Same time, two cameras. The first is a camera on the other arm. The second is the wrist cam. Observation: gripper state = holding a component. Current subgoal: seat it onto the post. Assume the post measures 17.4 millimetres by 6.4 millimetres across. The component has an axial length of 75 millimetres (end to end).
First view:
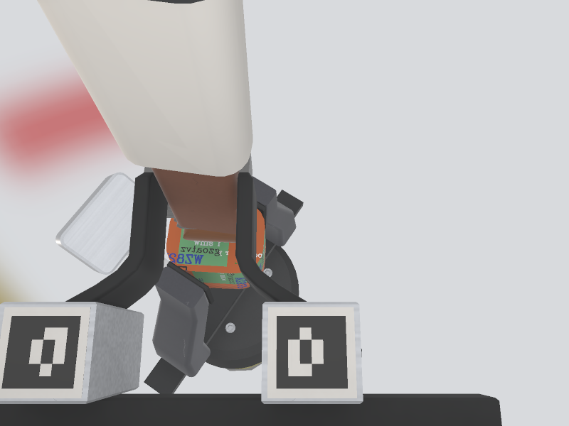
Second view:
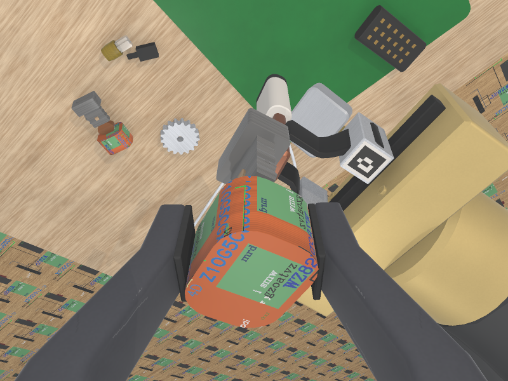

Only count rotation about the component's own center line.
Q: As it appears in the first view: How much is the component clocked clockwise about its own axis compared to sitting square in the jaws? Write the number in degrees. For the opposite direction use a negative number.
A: -30

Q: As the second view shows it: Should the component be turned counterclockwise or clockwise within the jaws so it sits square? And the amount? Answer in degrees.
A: 30 degrees counterclockwise

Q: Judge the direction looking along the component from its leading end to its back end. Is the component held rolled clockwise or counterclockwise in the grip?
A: Counterclockwise
